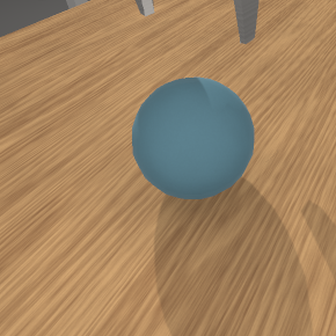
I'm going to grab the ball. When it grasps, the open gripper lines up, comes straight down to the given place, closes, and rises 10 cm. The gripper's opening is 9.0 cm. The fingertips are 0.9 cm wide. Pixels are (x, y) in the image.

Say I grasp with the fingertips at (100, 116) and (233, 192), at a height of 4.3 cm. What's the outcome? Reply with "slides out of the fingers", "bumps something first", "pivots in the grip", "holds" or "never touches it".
slides out of the fingers
